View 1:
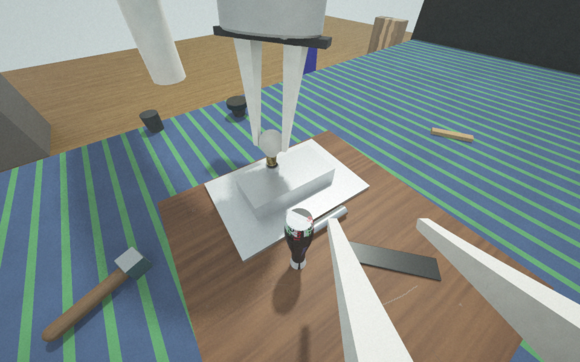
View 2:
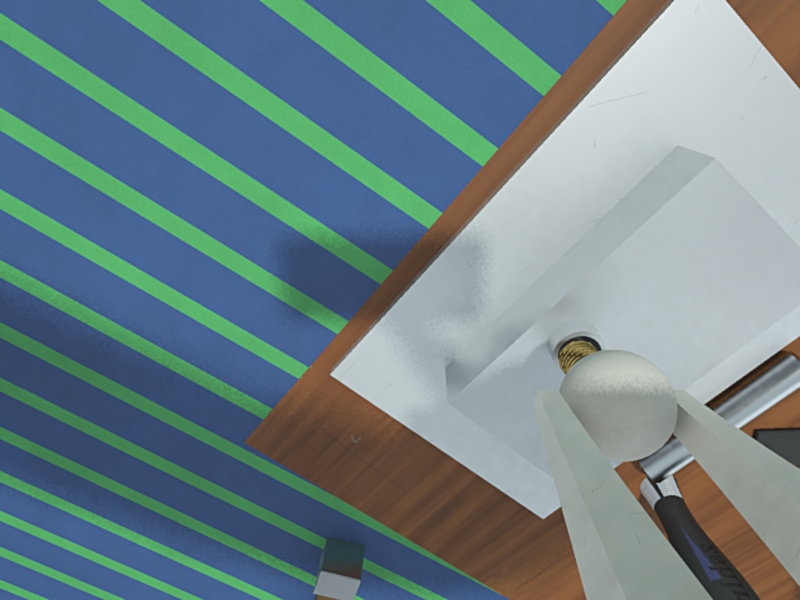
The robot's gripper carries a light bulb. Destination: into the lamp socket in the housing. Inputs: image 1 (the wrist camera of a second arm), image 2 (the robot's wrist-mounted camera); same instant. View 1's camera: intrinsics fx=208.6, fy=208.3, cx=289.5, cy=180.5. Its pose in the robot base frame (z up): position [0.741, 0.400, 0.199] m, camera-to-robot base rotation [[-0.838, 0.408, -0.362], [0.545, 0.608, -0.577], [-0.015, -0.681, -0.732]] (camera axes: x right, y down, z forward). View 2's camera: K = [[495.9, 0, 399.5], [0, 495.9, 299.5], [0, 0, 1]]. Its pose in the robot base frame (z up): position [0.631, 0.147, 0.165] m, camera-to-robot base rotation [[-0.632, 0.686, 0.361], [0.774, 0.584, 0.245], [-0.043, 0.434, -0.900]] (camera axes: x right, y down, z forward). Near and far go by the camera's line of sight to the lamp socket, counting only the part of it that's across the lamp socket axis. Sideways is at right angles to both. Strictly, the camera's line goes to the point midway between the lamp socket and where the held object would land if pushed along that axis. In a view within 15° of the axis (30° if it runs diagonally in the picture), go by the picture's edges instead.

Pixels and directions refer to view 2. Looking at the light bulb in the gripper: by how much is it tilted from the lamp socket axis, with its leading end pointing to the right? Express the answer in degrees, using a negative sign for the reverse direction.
-6
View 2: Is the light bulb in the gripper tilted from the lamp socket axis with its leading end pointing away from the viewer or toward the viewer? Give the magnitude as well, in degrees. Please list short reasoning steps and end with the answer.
If it were straight, the light bulb would be seen about 36° from end-on
It's seen about 31° from end-on
Its tail end leans 36 - 31 = 5° toward the viewer, so its leading end points away from the viewer
=> 5° away
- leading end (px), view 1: (271, 163)
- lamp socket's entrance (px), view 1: (272, 164)
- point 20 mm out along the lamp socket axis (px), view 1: (271, 151)
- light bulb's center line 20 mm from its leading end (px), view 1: (271, 148)
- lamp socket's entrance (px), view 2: (579, 354)
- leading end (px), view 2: (577, 357)
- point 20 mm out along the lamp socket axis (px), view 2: (600, 394)
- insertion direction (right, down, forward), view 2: [0.04, -0.43, 0.90]
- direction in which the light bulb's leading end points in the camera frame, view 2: [0.00, -0.31, 0.95]
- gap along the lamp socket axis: 1.9 mm
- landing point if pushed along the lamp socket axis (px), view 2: (575, 354)
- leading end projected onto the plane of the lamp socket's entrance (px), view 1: (271, 164)
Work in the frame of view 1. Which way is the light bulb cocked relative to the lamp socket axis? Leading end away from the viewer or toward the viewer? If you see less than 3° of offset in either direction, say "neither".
toward
